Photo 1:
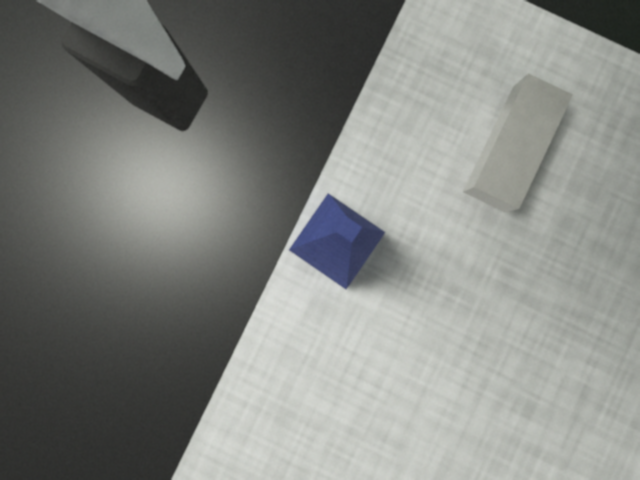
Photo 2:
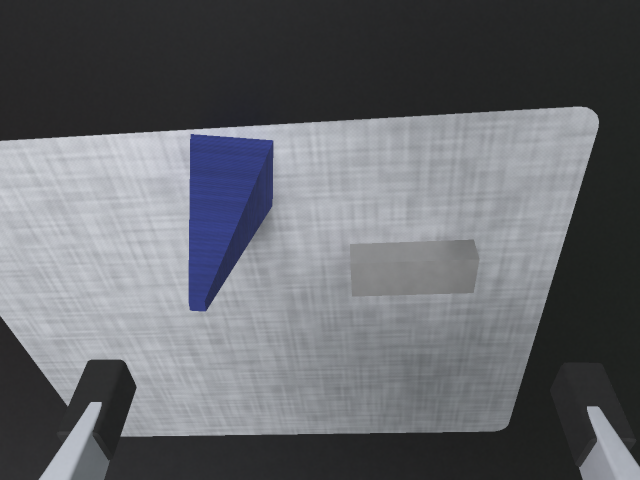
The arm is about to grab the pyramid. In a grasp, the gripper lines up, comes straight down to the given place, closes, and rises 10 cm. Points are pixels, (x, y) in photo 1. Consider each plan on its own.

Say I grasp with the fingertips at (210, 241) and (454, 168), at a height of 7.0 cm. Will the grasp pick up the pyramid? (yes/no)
no

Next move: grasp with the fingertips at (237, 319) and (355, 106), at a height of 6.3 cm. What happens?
The fingers miss it, and close on air.

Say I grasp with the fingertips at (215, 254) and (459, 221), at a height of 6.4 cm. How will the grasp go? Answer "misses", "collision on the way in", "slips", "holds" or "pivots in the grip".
holds
